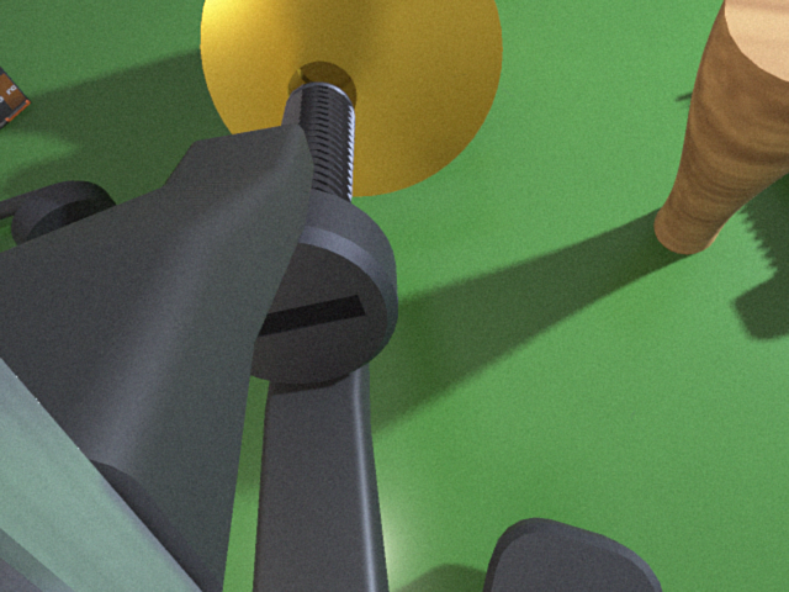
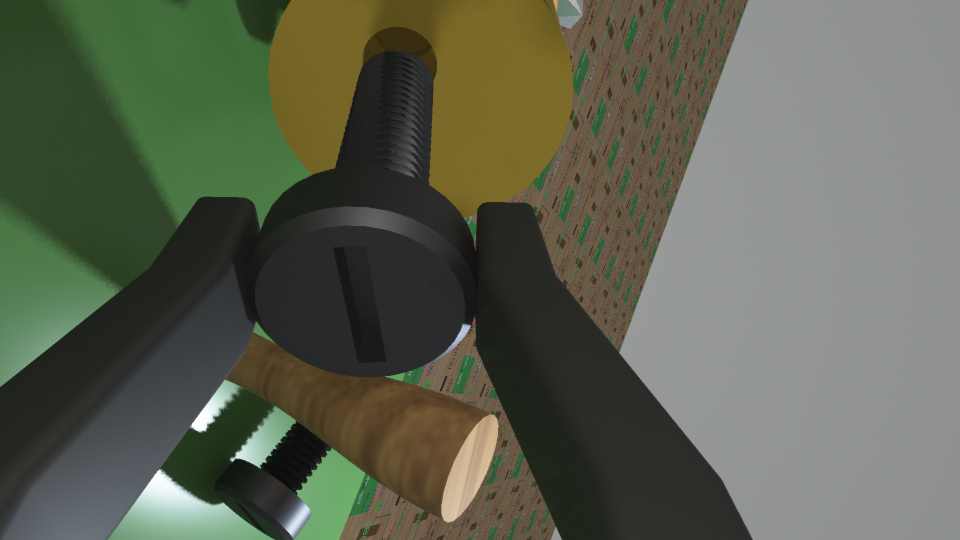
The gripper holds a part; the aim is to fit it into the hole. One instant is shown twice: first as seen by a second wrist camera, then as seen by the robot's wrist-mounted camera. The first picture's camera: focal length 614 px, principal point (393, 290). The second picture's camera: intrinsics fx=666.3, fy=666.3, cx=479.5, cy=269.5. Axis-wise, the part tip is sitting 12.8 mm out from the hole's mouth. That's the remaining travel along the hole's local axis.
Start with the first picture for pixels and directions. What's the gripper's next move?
It's lined up and straight, so slide it straight in.
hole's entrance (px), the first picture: (322, 95)
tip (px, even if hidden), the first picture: (320, 114)
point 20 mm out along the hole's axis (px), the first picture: (318, 126)
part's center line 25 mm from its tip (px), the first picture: (314, 157)
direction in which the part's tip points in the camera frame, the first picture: [-0.03, -0.65, 0.76]
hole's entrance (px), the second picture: (399, 64)
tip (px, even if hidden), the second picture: (396, 85)
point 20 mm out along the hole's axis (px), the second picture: (394, 97)
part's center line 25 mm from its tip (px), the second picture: (388, 132)
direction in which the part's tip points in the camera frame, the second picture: [-0.03, -0.65, 0.76]
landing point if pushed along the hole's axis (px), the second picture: (399, 64)
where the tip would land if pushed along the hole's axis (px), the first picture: (322, 95)
